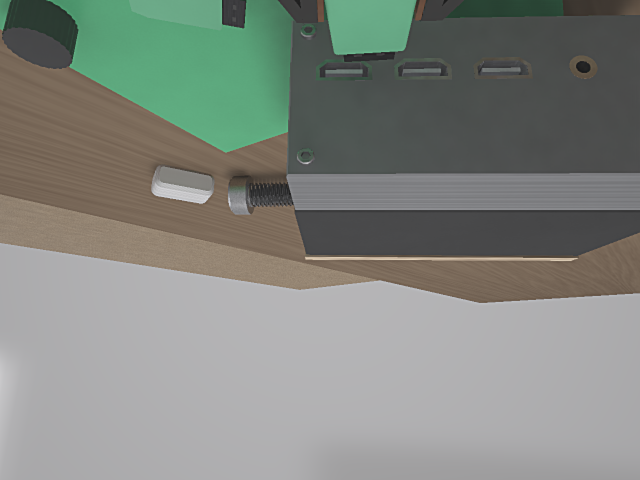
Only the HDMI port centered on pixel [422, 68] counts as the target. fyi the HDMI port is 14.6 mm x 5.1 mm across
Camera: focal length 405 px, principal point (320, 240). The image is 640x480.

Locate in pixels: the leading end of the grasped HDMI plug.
(368, 53)
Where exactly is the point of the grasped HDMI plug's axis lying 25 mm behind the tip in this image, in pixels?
(369, 6)
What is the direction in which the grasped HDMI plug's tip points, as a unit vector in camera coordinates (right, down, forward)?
[0.11, -0.04, 0.99]
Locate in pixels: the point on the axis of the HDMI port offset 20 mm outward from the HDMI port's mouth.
(439, 16)
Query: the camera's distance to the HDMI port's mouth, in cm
13.5 cm
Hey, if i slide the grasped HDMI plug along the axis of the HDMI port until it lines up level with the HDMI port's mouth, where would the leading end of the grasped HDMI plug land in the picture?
(366, 69)
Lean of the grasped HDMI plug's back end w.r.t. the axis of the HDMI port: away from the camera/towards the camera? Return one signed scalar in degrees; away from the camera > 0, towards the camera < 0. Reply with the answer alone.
-18
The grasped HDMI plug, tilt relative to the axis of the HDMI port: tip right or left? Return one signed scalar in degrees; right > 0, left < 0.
+1
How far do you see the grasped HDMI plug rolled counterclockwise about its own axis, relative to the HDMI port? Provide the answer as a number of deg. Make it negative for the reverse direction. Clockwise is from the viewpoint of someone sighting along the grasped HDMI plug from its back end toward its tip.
0
